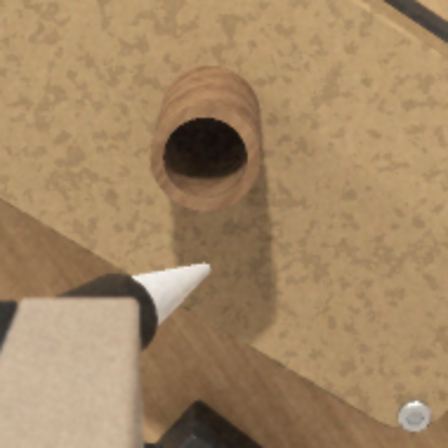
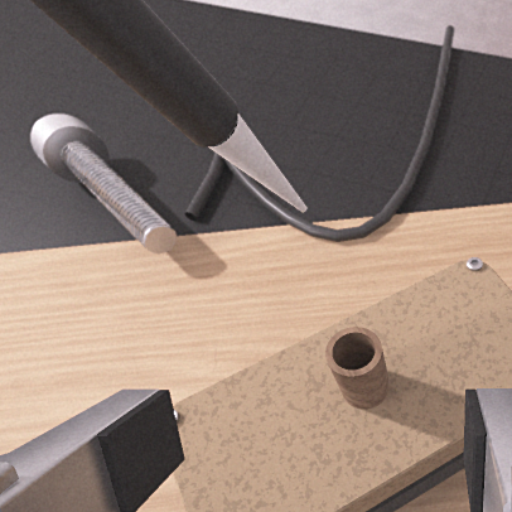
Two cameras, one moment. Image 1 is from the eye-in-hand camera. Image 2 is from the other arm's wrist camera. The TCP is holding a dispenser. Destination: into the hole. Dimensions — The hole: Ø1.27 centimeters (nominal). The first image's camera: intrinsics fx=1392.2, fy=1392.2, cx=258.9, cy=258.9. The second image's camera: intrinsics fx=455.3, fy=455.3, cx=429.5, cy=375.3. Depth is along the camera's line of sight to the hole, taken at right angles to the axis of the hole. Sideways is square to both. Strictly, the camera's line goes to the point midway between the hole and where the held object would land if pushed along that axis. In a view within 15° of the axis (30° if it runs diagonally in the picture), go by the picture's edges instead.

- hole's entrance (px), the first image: [205, 158]
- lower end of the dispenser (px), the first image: [204, 269]
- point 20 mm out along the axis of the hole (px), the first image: [200, 201]
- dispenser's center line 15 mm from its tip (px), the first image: [153, 296]
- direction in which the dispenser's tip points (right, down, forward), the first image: [0.33, -0.19, 0.93]
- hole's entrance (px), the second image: [353, 350]
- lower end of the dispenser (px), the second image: [303, 209]
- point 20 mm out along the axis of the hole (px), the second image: [340, 312]
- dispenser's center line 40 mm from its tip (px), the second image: [106, 16]
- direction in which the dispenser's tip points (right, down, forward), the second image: [0.30, 0.20, 0.93]
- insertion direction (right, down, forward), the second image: [0.01, 0.44, 0.90]
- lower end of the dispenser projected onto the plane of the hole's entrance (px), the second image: [349, 342]
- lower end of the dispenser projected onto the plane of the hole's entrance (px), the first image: [217, 142]

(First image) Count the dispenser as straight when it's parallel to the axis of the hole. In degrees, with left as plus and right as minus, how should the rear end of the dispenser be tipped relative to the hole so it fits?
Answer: -20°

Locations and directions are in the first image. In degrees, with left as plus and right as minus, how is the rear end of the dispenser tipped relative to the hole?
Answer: +20°

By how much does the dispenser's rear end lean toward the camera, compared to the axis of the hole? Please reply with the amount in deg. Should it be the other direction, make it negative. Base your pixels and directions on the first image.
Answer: 7

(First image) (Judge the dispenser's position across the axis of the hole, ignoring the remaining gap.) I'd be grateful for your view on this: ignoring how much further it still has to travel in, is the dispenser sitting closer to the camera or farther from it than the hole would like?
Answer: closer

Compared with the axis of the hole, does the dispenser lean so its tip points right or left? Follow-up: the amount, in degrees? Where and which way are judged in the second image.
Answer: right, 20°

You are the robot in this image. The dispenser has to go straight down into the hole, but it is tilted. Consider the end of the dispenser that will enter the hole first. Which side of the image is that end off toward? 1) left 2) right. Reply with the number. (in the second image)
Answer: 2
